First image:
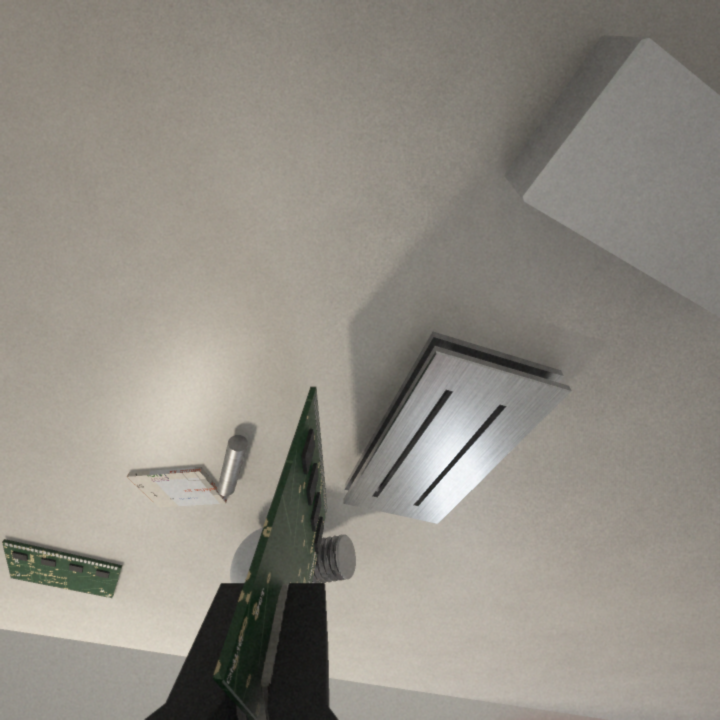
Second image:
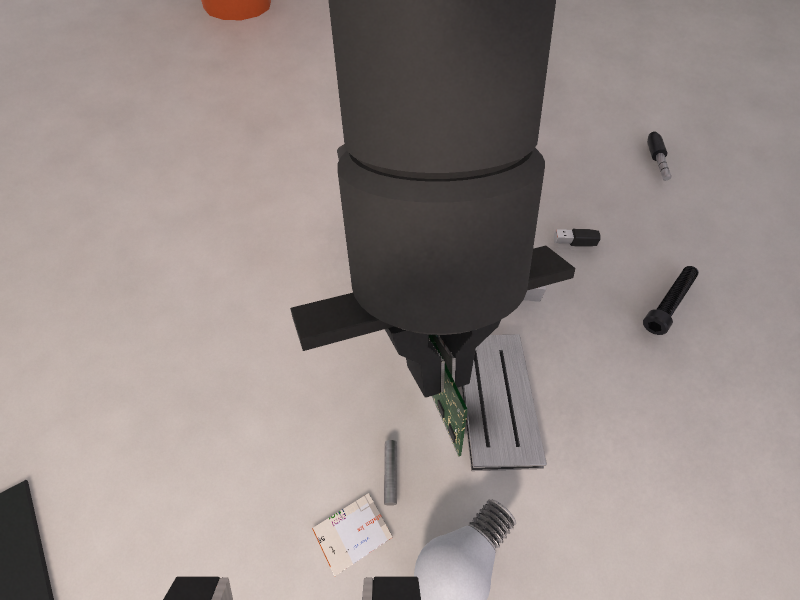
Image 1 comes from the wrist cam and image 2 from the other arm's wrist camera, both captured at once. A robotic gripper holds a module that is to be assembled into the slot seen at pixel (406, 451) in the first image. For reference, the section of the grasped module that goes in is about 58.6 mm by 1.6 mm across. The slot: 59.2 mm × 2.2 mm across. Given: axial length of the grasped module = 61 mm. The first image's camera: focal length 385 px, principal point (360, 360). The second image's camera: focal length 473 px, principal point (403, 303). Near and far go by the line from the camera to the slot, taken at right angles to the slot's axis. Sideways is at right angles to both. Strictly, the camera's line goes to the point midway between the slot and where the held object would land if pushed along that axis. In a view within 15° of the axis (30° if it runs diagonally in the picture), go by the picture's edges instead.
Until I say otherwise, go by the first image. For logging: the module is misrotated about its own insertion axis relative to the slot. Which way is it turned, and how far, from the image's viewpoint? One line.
counterclockwise 18 degrees
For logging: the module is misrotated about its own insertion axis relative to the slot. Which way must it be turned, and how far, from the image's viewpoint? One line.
clockwise 18 degrees
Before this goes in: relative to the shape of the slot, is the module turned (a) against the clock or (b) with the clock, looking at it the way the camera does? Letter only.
a
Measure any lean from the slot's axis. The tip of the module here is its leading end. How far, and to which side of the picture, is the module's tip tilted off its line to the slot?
5° to the right
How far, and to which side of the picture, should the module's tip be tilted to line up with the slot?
5° to the left
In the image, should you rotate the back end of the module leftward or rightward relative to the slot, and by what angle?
Rightward, 5°
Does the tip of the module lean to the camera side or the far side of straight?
It leans to the far side, by 2°.
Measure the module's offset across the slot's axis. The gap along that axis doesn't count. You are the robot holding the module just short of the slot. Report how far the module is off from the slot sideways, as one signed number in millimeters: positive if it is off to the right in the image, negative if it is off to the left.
-26.7 mm
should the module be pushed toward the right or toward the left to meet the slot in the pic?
toward the right
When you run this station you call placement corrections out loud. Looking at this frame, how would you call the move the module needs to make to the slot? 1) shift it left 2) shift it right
2
